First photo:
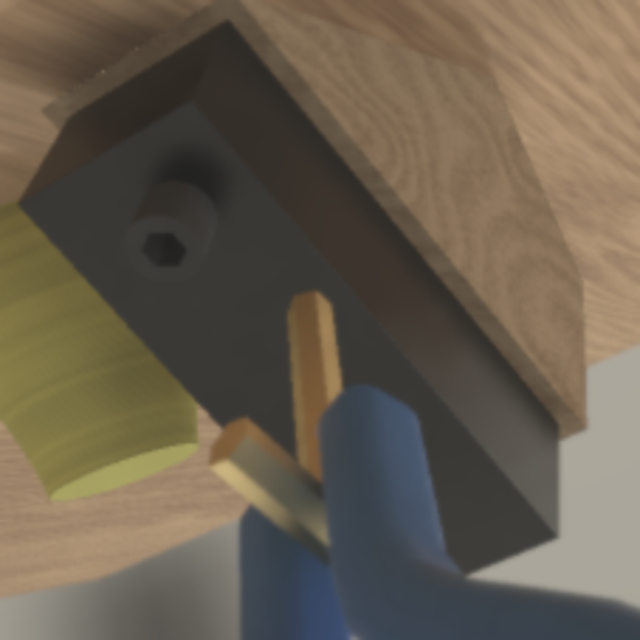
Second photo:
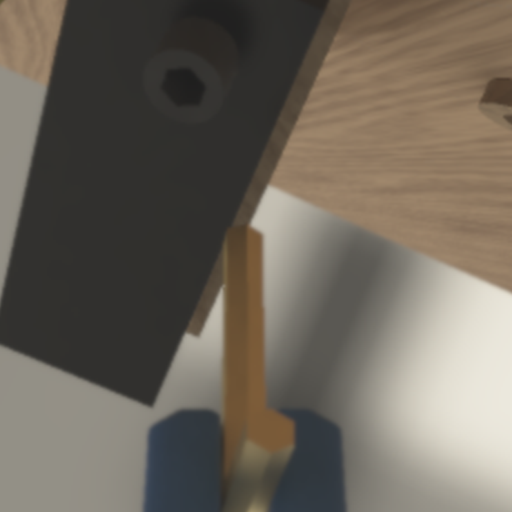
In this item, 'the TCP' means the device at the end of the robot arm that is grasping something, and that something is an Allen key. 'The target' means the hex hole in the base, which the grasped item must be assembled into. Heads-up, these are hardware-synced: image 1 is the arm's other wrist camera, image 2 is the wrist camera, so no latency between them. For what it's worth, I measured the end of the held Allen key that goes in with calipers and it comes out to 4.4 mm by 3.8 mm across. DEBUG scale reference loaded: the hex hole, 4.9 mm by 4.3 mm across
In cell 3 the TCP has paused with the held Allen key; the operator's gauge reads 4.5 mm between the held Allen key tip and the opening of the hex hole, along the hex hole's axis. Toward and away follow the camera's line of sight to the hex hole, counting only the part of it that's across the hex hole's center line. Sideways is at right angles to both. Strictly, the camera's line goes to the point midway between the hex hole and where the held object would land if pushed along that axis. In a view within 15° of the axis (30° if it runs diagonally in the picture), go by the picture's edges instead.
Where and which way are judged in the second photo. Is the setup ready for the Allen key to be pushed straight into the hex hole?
No. Swing the Allen key's rear end 15° left, pivoting on its tip. Turn it 7° clockwise, as seen from its rear end. Shift the Allen key 11.8 mm left and 10.6 mm to the near side. Then guide it straight in.
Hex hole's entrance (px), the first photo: (164, 249)
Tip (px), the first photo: (309, 308)
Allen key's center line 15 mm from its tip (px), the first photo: (318, 397)
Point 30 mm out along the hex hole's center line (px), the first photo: (72, 470)
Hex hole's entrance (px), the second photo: (183, 87)
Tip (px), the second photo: (243, 236)
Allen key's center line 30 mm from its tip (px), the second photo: (243, 479)
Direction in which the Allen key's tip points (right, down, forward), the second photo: [0.00, -0.79, 0.61]
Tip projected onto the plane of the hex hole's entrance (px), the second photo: (253, 210)
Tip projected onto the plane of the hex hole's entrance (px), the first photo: (316, 279)

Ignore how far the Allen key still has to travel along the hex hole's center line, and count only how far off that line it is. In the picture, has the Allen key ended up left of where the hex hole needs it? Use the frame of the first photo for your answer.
No

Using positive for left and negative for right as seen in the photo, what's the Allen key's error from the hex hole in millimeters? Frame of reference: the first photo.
-15.7 mm
